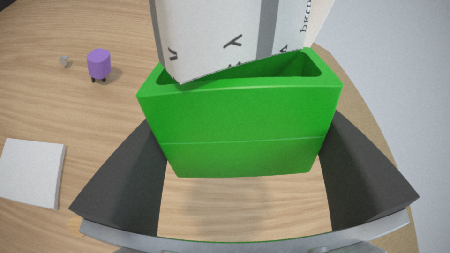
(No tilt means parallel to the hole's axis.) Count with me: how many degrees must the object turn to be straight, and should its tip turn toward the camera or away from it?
3 degrees, toward the camera.
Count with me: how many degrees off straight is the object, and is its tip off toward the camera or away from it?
3 degrees, away from the camera.
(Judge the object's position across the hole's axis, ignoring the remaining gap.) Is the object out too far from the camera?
Yes
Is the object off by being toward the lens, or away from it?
Away from the lens, 3.7 mm.
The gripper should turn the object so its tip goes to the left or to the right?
So the tip goes to the right.
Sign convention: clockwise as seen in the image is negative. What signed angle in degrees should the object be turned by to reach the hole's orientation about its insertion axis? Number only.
-35
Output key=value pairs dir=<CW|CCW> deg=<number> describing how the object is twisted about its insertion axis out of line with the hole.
dir=CCW deg=35
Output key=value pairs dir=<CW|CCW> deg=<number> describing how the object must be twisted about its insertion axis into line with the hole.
dir=CW deg=35
